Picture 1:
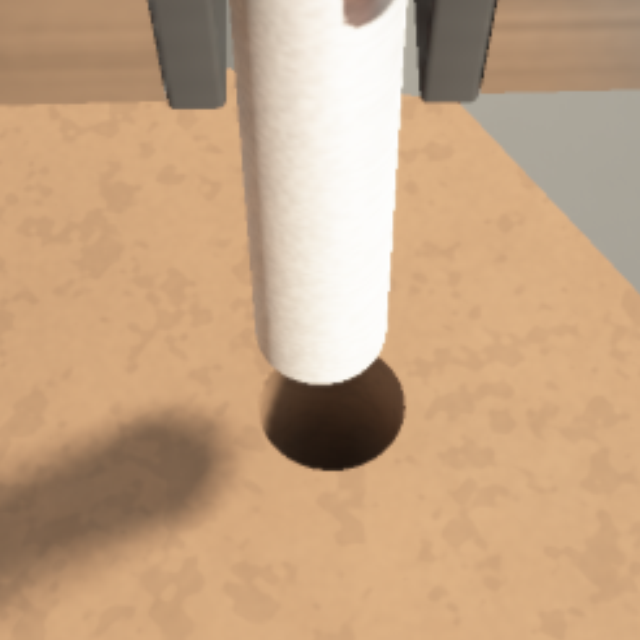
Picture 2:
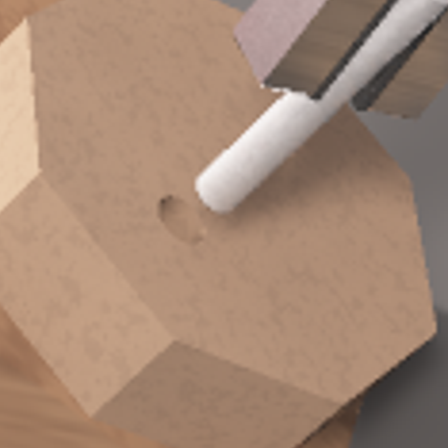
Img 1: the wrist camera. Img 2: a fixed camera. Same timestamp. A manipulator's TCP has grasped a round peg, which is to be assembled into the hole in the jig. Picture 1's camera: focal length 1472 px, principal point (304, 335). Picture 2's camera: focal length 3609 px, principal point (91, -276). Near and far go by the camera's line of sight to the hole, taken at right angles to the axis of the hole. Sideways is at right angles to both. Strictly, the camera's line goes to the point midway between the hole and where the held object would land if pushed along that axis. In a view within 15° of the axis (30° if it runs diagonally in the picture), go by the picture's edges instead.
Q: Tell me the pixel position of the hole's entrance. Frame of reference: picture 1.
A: (331, 404)

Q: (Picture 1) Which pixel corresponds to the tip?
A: (320, 336)

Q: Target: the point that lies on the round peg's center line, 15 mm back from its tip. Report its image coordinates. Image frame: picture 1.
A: (319, 178)

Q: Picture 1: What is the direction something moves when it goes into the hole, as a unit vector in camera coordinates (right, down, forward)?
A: [0.02, 0.52, 0.85]

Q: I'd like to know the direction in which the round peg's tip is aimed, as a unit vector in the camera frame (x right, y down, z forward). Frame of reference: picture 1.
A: [0.01, 0.53, 0.85]

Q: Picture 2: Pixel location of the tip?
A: (212, 197)

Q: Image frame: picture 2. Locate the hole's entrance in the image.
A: (181, 219)

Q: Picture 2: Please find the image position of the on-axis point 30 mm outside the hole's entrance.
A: (292, 113)

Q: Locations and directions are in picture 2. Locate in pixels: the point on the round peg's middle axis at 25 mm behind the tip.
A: (305, 107)

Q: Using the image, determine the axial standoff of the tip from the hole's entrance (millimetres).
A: 7

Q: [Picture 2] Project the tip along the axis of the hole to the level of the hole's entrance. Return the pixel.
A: (184, 222)

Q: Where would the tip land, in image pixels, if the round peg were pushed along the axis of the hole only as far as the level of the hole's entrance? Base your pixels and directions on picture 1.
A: (321, 398)

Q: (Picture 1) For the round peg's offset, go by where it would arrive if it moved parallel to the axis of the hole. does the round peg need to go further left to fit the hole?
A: no

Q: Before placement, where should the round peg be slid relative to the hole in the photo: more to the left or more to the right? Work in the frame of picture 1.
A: It should be slid more to the right.

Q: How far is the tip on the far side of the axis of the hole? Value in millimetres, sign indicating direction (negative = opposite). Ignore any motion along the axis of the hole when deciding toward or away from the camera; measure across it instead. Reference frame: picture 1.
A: 0

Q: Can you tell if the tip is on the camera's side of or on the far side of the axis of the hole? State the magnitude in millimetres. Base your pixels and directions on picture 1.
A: 0 mm
